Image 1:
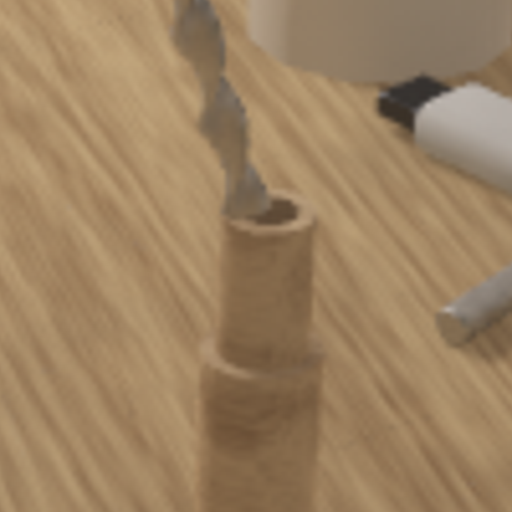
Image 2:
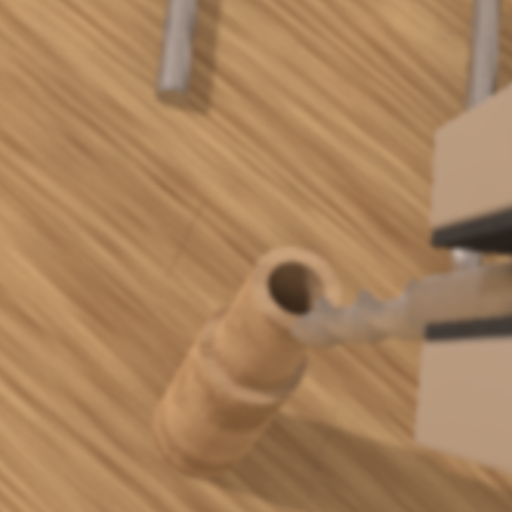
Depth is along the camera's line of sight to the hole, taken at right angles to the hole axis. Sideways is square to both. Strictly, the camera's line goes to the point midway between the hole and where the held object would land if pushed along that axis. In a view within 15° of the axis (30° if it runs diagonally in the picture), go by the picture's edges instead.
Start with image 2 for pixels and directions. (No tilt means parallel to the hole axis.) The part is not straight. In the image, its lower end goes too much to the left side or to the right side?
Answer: left

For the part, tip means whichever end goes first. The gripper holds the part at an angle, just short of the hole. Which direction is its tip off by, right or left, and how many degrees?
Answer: Left, 12 degrees

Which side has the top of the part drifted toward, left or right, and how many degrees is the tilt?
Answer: Right, 12°

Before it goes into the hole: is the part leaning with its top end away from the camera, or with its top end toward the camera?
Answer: toward

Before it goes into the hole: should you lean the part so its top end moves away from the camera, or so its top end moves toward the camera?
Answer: away

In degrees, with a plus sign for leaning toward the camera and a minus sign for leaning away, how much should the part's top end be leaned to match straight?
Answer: -21°

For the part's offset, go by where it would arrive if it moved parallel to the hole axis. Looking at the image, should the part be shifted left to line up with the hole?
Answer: Yes

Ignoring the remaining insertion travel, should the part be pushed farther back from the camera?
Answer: Yes.

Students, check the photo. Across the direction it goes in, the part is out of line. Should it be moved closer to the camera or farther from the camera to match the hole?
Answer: Farther
